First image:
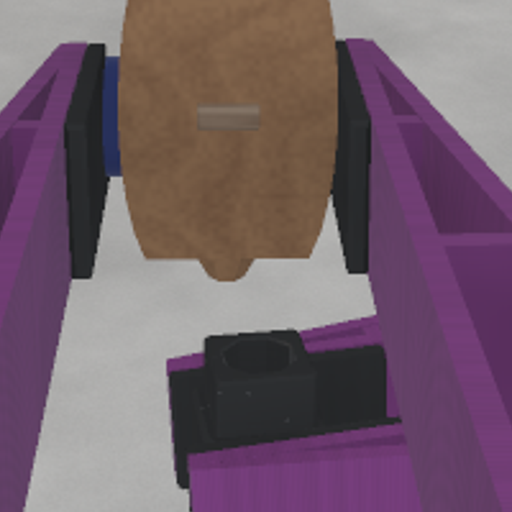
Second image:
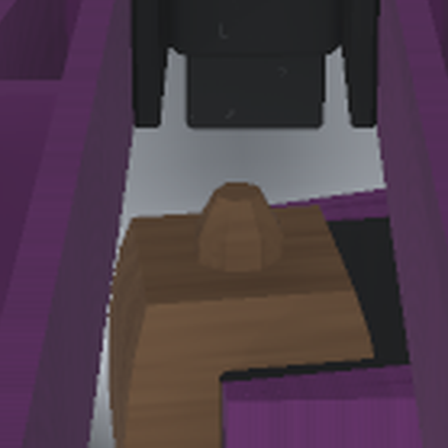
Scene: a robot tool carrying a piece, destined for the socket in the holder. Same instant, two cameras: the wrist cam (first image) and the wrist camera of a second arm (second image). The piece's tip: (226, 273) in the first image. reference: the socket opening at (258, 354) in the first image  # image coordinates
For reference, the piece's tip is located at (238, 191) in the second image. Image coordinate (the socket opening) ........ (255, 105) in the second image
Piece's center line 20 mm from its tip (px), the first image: (226, 112)
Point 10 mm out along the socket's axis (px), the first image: (259, 277)
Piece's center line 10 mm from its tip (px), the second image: (238, 289)
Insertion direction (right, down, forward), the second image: [0.01, -0.96, -0.27]
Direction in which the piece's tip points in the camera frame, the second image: [0.01, -0.96, -0.26]
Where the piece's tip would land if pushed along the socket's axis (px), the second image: (237, 90)
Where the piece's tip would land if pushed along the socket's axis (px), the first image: (226, 350)
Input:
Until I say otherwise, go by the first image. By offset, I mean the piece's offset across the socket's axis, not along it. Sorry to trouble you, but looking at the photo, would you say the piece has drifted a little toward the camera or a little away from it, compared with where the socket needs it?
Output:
away
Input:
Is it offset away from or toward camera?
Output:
Away
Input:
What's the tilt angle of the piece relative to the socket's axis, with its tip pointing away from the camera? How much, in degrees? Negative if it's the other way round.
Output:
0
